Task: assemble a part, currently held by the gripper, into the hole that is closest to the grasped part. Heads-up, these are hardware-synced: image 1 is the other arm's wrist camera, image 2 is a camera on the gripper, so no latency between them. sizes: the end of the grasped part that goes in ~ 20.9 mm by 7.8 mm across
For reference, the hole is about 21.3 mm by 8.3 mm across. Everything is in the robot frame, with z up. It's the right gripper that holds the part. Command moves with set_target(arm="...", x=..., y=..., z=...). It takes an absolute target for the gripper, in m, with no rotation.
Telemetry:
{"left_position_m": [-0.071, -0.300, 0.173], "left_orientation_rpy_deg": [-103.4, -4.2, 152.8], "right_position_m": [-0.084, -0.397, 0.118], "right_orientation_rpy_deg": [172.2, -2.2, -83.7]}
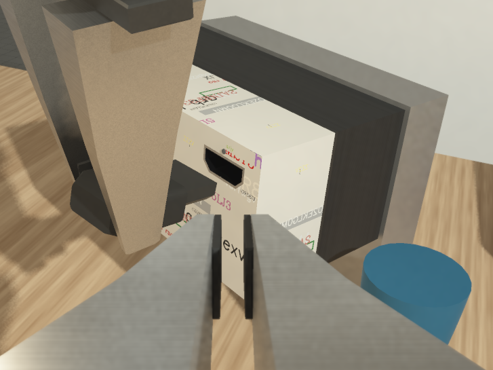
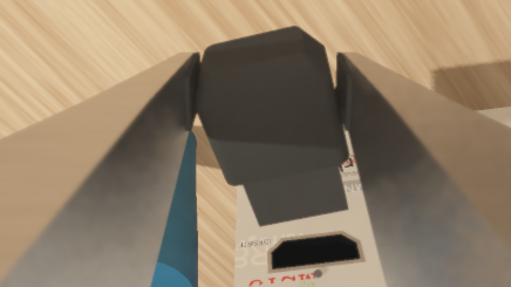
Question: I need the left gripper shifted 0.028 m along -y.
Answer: set_target(arm="left", x=-0.071, y=-0.328, z=0.173)
